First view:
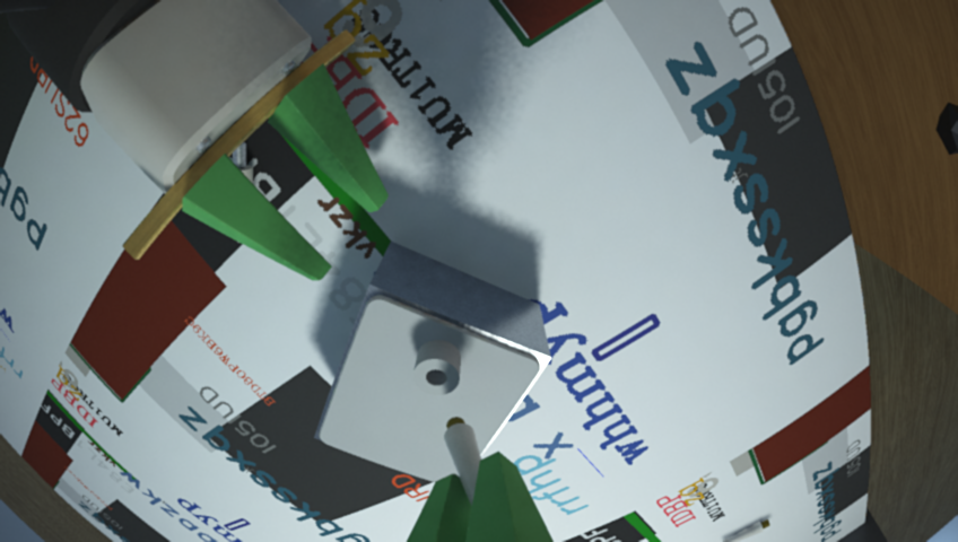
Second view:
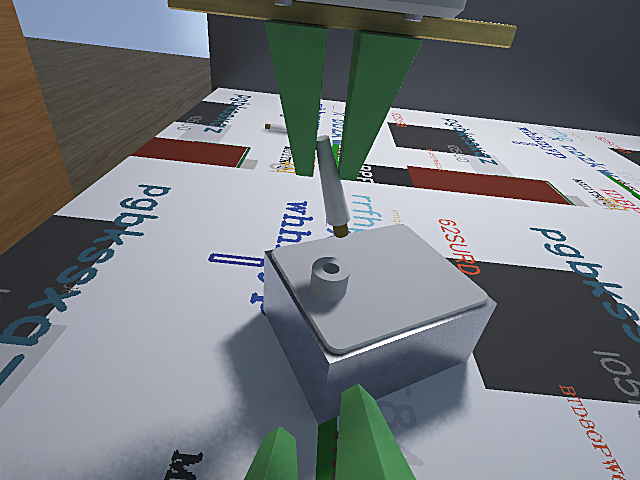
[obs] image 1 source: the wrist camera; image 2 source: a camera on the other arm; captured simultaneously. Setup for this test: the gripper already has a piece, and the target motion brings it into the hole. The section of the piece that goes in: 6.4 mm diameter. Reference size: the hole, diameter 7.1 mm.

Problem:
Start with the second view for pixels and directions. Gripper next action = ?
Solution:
Swing the piece's tail end 17° to the right and 3° away from the viewer, pivoting on its tip. Shift the piece 0.21 cm to the left and 1.58 cm toward the viewer. Then guide it straight in.
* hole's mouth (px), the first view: (436, 377)
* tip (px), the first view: (455, 424)
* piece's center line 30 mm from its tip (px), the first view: (473, 478)
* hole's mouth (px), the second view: (331, 268)
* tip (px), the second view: (341, 233)
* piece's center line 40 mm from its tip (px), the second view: (323, 146)
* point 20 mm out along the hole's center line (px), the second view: (337, 227)
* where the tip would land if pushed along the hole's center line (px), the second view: (339, 247)
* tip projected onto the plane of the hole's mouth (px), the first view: (456, 409)
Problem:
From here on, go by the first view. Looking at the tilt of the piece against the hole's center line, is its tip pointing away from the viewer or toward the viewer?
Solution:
away
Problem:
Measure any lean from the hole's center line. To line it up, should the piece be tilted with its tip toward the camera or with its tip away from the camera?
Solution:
Tilt it 13° with its tip toward the camera.
